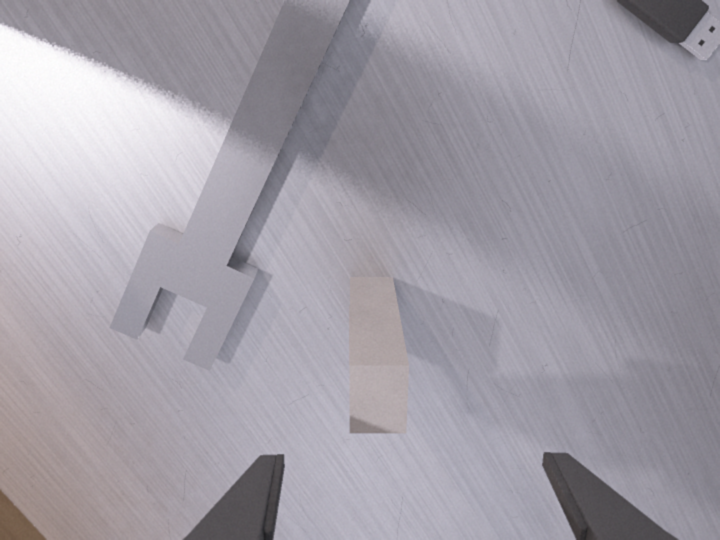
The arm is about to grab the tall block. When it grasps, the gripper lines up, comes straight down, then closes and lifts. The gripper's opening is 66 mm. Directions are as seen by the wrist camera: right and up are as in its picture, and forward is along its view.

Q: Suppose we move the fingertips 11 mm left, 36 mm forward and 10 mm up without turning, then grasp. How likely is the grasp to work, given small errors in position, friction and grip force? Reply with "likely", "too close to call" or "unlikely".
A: likely

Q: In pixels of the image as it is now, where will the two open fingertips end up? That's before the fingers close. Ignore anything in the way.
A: (263, 392) and (474, 391)

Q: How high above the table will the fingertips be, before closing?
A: 68 mm

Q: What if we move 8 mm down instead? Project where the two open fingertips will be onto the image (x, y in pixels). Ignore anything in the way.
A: (284, 489) and (542, 487)

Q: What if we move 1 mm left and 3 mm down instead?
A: (281, 470) and (539, 468)

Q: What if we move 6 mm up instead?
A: (284, 436) and (542, 434)

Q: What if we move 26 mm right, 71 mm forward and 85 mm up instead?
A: (378, 170) and (557, 169)
